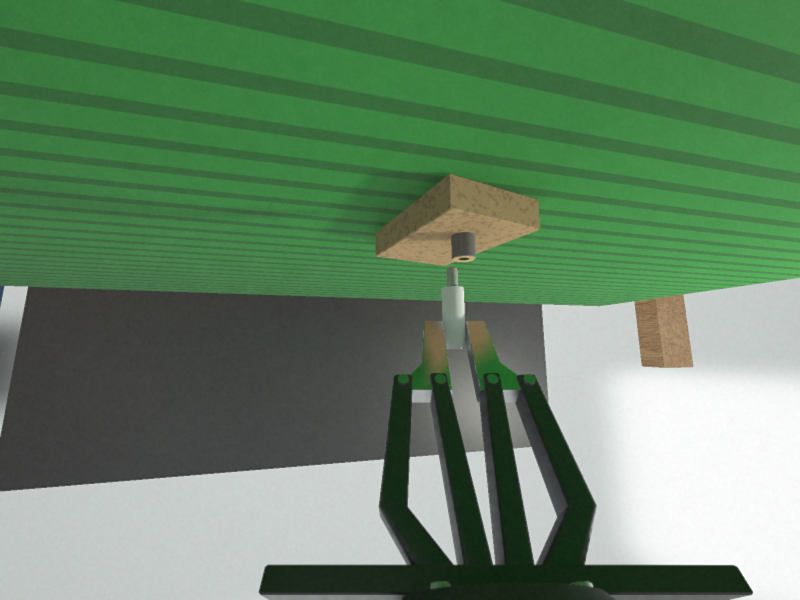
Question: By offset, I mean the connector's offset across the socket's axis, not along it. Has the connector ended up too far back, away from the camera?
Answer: Yes

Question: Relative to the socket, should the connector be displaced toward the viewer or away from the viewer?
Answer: Toward the viewer

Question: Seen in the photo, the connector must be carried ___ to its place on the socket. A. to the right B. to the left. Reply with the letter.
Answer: A

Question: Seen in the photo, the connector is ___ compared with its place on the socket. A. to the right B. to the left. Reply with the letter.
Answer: B
